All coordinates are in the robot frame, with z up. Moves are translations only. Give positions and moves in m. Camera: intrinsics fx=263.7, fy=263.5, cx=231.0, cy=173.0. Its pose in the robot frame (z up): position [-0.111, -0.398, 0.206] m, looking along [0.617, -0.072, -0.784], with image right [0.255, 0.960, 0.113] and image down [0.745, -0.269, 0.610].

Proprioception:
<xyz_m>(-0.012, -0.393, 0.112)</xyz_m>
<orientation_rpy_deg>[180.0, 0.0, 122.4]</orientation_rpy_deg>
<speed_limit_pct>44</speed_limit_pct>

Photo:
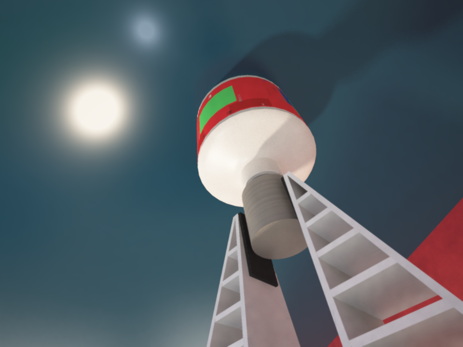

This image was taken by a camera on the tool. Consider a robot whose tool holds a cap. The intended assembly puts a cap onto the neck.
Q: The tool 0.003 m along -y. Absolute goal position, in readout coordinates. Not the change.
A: (-0.012, -0.396, 0.112)

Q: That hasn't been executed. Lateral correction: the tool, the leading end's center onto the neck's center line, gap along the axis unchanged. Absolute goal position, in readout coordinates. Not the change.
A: (-0.012, -0.393, 0.112)
